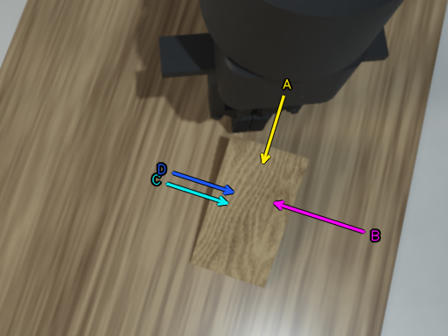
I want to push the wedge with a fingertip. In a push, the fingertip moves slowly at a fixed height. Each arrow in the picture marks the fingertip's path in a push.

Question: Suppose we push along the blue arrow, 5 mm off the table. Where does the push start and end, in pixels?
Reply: From (173, 173) to (232, 192)

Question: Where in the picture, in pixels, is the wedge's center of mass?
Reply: (252, 197)

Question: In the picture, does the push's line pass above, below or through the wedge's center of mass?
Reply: Through it

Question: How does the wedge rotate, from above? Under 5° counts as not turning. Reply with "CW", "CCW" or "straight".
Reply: straight
